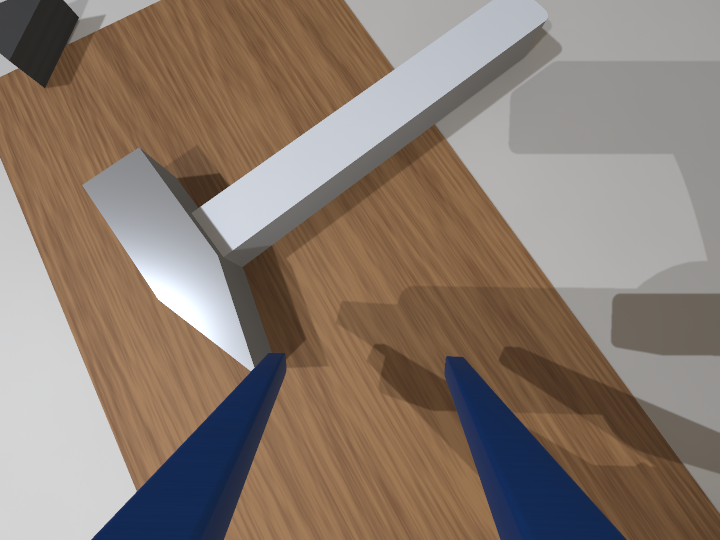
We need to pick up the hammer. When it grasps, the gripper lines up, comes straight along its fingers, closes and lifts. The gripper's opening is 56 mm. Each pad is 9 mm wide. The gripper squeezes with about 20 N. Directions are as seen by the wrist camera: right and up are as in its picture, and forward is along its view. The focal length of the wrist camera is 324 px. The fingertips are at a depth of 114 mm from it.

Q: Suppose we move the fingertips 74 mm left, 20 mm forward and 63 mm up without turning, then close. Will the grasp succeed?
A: No

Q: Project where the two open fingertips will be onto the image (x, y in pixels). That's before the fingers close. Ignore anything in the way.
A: [119, 195] and [253, 196]

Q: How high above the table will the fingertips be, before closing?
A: 36 mm
